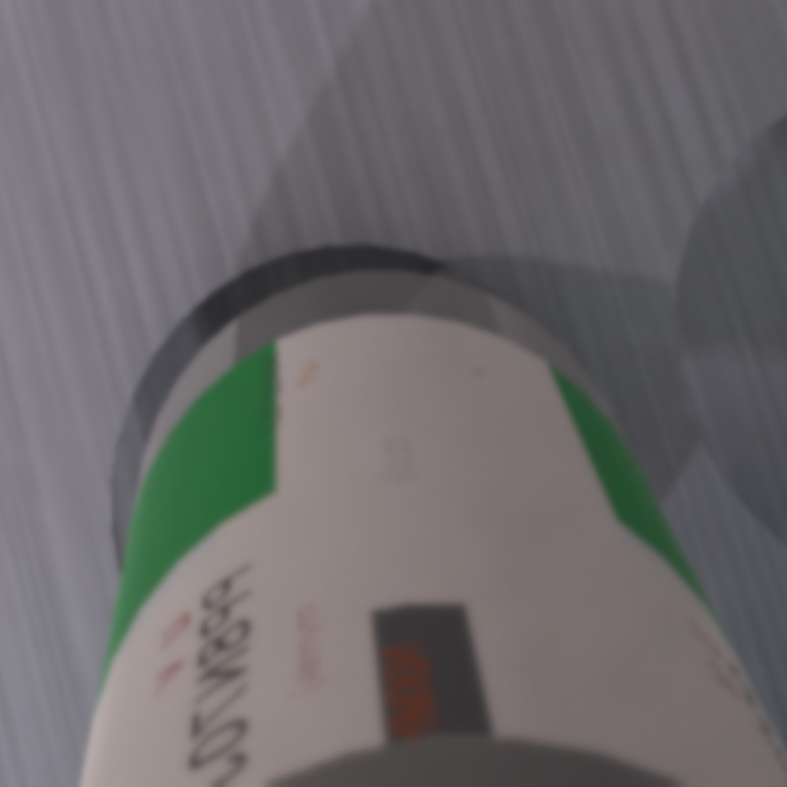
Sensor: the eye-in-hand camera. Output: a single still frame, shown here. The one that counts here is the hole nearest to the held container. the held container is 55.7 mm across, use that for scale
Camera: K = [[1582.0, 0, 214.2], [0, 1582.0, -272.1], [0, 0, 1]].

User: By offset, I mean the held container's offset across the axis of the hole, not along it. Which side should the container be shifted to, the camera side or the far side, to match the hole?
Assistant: The far side, 1 mm.

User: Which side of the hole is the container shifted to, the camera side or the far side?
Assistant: The camera side, 1 mm.

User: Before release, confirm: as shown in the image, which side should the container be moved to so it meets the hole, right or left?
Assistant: Left

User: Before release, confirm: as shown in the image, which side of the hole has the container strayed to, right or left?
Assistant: Right

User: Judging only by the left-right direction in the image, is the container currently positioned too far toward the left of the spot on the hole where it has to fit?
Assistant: No

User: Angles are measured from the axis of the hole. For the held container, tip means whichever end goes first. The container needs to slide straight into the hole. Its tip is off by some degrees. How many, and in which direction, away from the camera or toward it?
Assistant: 9 degrees, toward the camera.
